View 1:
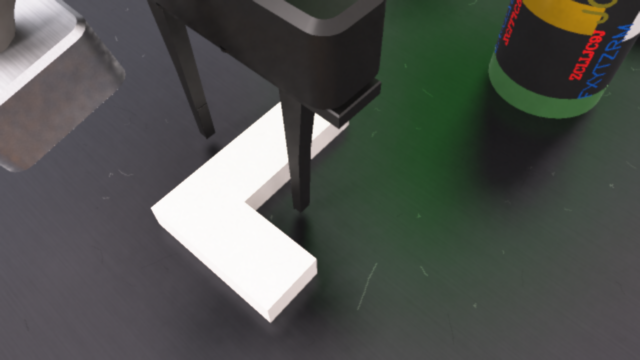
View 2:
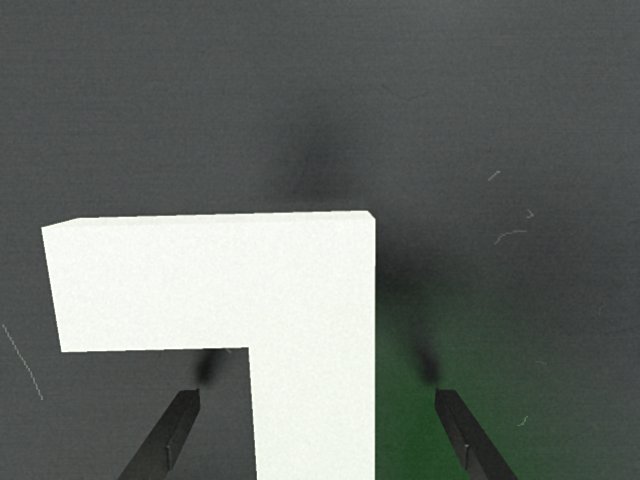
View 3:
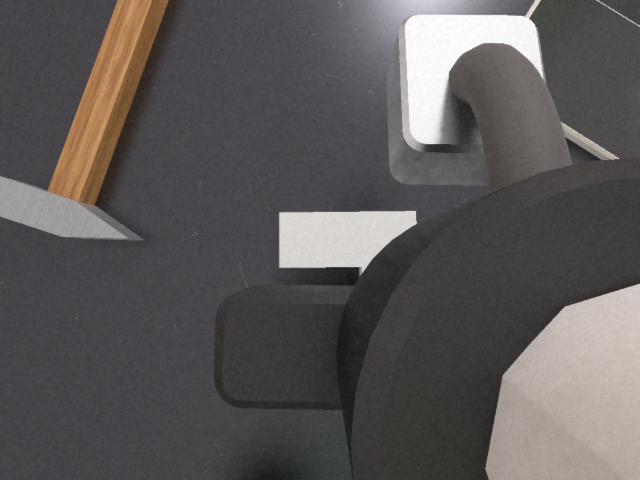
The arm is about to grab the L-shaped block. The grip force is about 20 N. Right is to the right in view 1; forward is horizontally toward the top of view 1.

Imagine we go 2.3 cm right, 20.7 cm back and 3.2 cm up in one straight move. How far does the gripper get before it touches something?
About 2.4 cm
